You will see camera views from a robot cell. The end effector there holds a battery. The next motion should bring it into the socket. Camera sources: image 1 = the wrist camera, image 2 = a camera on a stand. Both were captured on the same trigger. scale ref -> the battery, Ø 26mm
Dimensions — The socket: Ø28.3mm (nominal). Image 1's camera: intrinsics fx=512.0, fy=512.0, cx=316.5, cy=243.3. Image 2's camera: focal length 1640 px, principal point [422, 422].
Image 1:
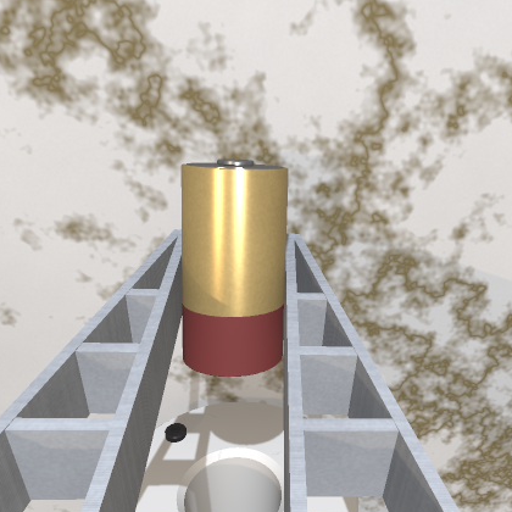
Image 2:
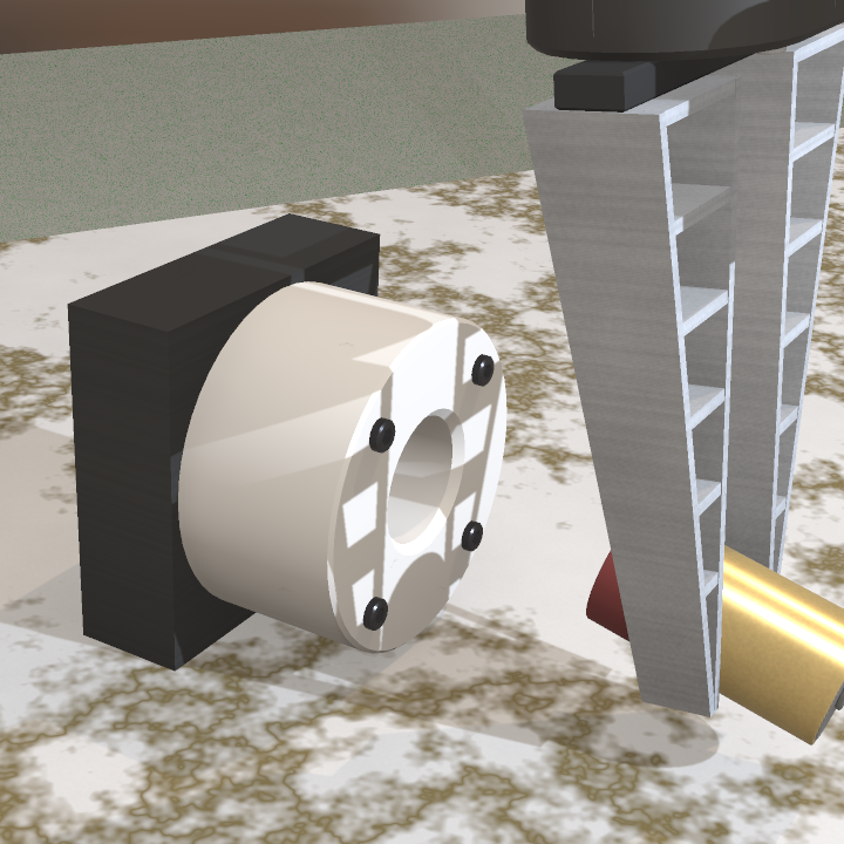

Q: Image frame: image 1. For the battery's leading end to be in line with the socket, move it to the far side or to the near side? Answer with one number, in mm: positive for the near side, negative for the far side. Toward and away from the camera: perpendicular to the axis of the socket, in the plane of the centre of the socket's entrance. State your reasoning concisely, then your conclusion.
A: Image 1: tip at [233, 356], socket at [233, 490]
Image 2: tip at [618, 561], socket at [427, 482]
Let g be the gap along the axis, d the offset away from image 1's camera, and s the offset to the right in image 1
s ≈ 0.0 mm
In image 1 it looks 32.2 mm out along the axis: 0.64 g + 0.77 d = 32.2
In image 2 it looks 41.3 mm out along the axis: 0.9 g + 0.25 d - 0.36 s = 41.3
Solving: g = 44.6 mm, d = 4.8 mm
Answer: 4.8
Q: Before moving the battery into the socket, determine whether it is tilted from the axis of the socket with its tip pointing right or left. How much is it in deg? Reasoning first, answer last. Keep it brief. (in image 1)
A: Tip at [233, 356]
50 mm back along its center line: [235, 165]
If it were straight, that would be at [233, 173]
The difference has a component of 2.8 px right
At about 4.31 px/mm, that's 2.8 / 4.31 = 0.6 mm
Its tail end leans asin(0.6 / 50) = 1° that way, so its tip points left
Answer: left, 1 degree
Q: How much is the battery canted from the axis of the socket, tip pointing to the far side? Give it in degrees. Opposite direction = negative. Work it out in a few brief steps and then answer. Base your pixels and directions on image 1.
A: If it were straight, the battery would be seen about 53° from end-on
It's seen about 67° from end-on
Its tail end leans 67 - 53 = 14° to the far side, so its tip points to the near side
Answer: -14
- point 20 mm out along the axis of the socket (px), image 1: [233, 439]
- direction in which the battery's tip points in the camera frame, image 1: [-0.04, 0.98, 0.19]
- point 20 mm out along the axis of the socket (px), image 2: [510, 507]
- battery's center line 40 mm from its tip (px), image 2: [797, 660]
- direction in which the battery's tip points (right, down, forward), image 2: [-0.83, -0.45, 0.33]
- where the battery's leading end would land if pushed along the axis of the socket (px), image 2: [427, 501]
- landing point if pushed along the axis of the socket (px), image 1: [233, 477]
